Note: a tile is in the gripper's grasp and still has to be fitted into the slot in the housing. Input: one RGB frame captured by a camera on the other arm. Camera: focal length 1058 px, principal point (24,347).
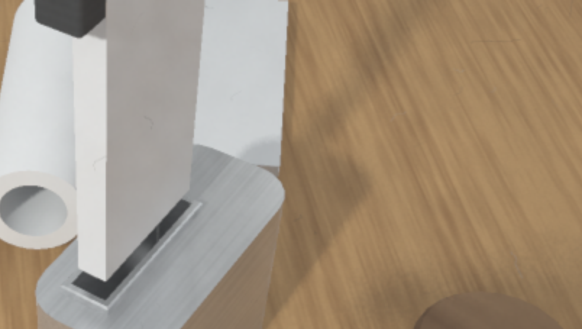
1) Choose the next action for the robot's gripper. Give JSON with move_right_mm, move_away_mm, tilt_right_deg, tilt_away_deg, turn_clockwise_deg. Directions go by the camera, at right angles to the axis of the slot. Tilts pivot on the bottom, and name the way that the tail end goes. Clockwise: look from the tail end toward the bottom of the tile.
{"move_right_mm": -0.4, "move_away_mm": 0.4, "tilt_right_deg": 0, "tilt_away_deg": 0, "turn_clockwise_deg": 0}
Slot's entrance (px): (133,242)
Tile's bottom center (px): (135,228)
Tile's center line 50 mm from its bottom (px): (142,19)
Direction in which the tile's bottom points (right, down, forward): [0.06, 0.63, 0.77]

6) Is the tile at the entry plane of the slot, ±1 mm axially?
No
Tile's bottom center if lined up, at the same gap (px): (133,227)
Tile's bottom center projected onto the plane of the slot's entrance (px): (135,243)
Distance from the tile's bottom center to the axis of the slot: 1 mm
